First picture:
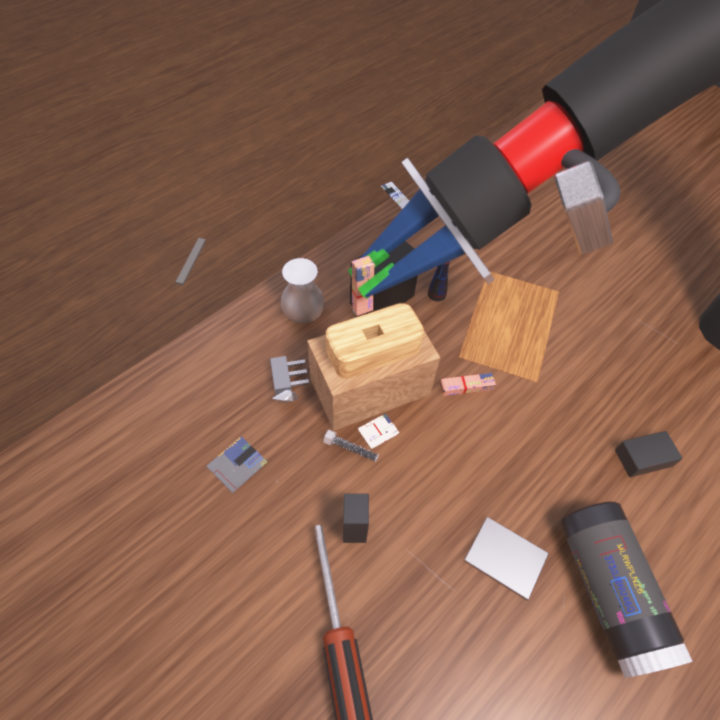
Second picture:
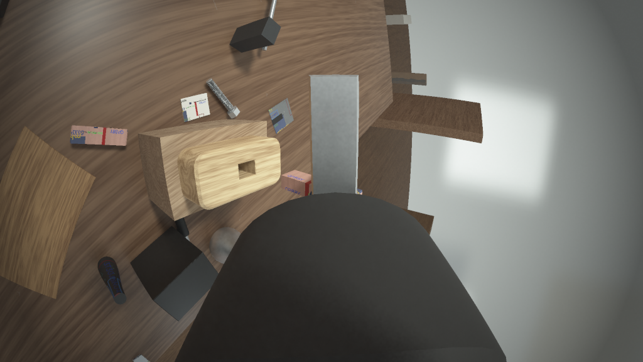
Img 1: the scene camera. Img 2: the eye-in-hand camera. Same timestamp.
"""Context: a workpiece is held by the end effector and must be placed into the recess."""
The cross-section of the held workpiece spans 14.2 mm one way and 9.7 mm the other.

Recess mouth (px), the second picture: [247, 169]
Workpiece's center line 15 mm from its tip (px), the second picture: [304, 184]
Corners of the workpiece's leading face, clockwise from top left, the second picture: [281, 175], [292, 170], [292, 181], [281, 186]
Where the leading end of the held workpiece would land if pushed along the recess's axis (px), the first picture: [361, 331]
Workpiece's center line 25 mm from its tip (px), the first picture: [362, 288]
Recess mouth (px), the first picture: [372, 331]
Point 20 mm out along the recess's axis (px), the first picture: [374, 317]
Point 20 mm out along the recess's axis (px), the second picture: [265, 174]
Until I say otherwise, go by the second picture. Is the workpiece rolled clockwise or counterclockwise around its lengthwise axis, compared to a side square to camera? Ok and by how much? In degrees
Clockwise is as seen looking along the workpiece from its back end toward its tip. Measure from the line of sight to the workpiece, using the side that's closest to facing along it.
28 degrees counterclockwise
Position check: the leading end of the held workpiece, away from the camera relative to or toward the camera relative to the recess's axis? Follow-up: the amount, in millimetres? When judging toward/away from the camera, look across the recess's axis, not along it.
10.0 mm away
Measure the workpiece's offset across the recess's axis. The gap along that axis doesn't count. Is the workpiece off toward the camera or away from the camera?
away from the camera
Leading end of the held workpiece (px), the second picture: [287, 178]
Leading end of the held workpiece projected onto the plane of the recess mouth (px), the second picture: [257, 170]
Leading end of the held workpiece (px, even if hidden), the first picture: [362, 309]
